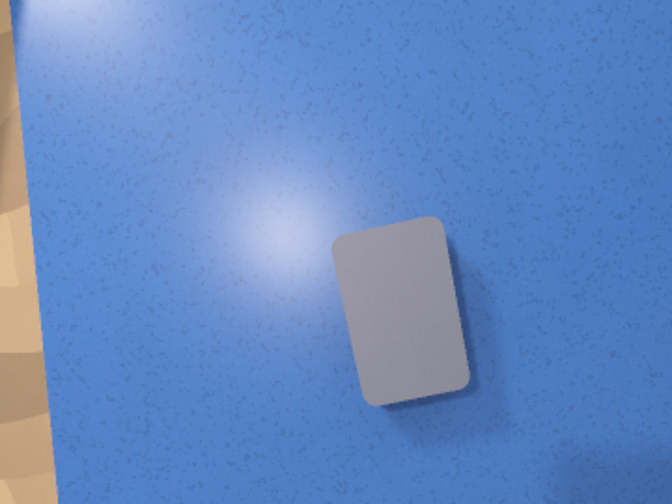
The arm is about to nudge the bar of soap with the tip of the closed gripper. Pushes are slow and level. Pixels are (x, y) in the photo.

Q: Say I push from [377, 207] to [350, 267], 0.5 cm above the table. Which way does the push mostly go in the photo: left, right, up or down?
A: down

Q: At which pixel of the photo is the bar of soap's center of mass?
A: [401, 314]

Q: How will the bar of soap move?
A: It slides, and turns counterclockwise by about 20° (seen from above).
